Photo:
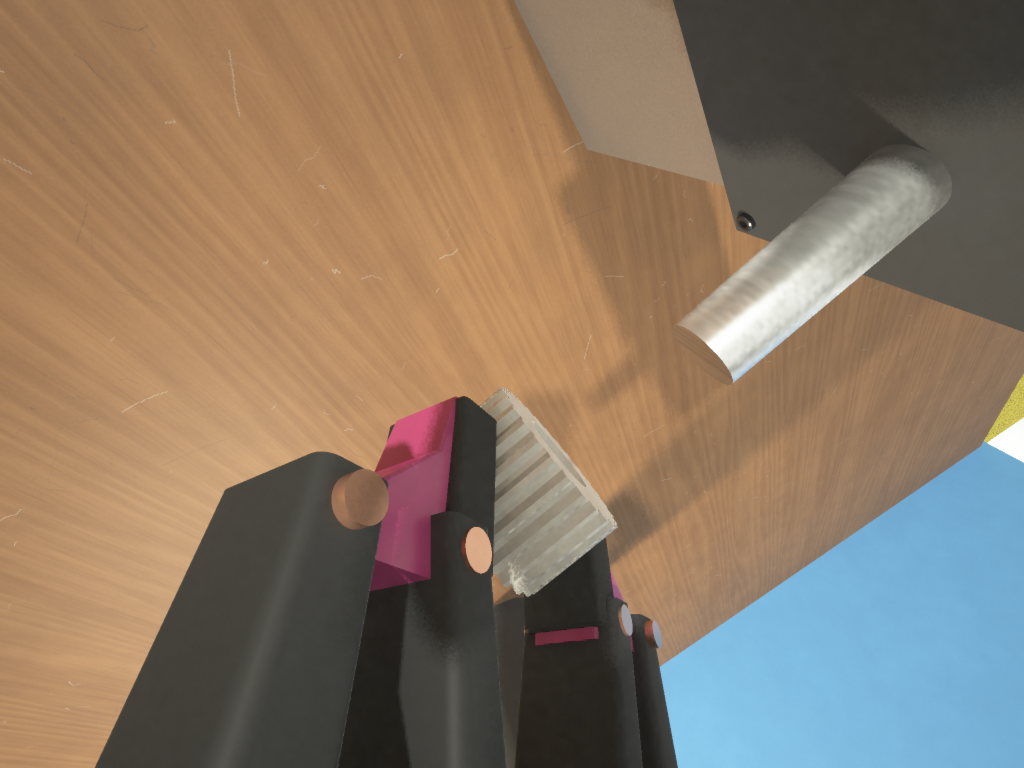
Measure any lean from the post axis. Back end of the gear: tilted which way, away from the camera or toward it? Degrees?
Toward the camera, 2°
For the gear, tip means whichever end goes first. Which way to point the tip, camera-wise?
Toward the camera.
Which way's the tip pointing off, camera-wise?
Away from the camera.
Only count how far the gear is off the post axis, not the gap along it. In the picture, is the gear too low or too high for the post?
It's too high in the picture.
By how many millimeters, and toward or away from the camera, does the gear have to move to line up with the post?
5.5 mm away from the camera.
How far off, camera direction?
5.5 mm too close to the camera.
